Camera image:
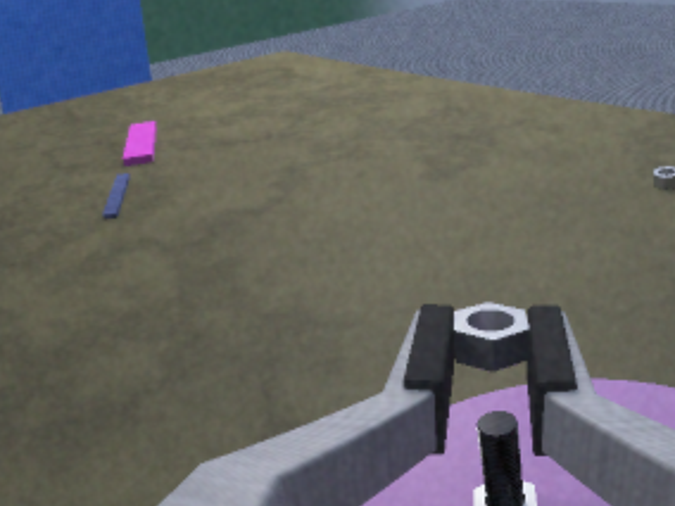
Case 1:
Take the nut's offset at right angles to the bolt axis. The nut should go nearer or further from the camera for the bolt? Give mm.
Nearer, 1.3 mm.
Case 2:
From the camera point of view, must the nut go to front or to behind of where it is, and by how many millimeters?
To front, 1.3 mm
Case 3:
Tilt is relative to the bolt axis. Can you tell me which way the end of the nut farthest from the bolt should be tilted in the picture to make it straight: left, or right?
Left
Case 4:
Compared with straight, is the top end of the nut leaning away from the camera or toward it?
Away
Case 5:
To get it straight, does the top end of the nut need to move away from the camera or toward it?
Toward
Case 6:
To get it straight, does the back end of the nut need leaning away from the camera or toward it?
Toward the camera
